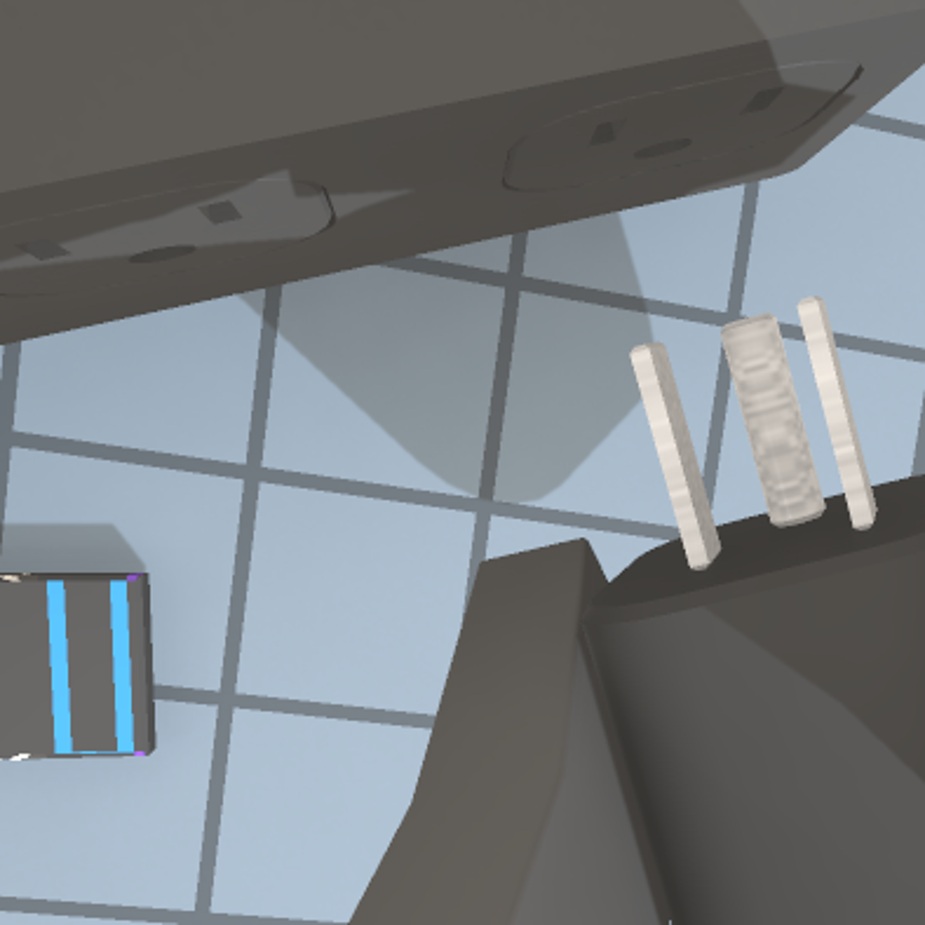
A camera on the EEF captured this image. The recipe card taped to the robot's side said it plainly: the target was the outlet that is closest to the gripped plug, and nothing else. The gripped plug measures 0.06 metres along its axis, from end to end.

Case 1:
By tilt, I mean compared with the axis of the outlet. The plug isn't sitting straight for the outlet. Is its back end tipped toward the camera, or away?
Away
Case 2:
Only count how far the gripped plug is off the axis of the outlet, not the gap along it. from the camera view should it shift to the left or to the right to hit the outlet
to the left
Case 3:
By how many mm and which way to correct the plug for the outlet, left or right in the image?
1.4 mm left
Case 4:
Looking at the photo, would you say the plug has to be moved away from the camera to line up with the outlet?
Yes
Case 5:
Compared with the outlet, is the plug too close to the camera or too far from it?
Too close
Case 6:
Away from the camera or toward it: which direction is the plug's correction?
Away from the camera.
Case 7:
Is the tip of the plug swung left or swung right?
It's swung left.
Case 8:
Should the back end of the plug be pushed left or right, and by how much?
Left, 2°
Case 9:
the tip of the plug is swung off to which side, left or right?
left
